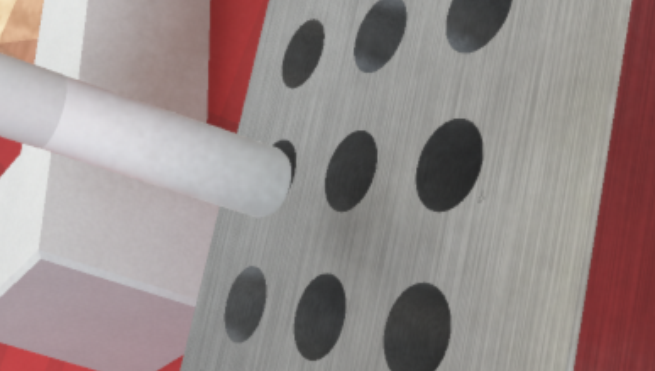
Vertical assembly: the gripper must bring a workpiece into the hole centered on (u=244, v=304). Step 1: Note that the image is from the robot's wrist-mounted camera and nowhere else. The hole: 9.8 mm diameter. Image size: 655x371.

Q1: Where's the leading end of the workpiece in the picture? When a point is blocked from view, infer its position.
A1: (271, 184)
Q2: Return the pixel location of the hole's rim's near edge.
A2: (263, 312)
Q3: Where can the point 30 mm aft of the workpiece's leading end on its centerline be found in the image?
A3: (44, 109)
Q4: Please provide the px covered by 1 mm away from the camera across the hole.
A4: 4.0
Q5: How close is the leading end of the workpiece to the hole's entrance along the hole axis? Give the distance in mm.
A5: 5 mm
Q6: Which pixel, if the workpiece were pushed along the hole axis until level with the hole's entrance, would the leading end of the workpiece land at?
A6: (310, 197)
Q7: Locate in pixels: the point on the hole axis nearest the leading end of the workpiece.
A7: (207, 292)
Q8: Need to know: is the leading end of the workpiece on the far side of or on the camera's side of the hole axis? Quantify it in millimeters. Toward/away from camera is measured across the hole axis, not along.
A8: Camera's side, 8 mm
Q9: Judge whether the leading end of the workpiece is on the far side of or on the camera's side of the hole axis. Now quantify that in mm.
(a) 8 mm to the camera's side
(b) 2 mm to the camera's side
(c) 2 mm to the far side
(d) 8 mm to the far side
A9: a
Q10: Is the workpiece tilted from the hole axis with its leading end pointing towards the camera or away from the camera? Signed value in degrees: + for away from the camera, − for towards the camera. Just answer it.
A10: 2
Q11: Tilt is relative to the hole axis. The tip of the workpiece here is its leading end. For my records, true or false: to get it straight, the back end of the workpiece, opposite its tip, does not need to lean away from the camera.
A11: False
